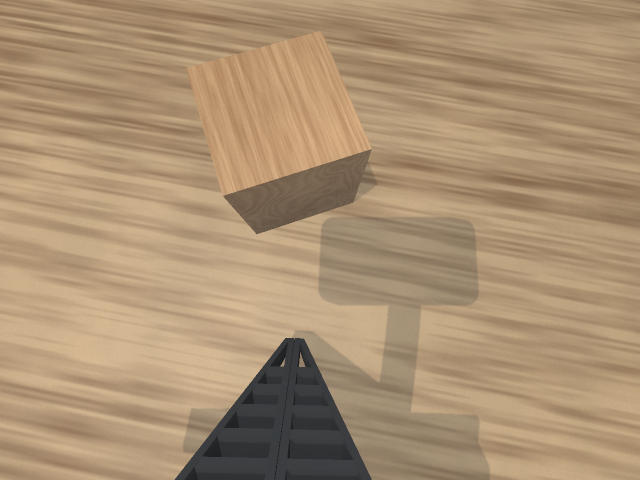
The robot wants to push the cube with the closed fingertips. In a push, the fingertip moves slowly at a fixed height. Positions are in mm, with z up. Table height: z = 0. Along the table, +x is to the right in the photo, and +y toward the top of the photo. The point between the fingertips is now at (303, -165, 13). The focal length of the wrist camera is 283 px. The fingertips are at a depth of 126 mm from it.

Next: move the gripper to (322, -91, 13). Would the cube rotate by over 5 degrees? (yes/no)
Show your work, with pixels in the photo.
The push goes from (294, 342) to (334, 187).
In the photo, it goes mostly up.
The center of mass is at (284, 147). Projected to the push's height, it's at (287, 162).
The push's line passes right of the center of mass.
Pushing up, right of the center of mass, turns it counterclockwise.
Answer: yes

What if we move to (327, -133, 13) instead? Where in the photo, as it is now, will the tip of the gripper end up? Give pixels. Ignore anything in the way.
(346, 271)

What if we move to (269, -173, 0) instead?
(224, 357)
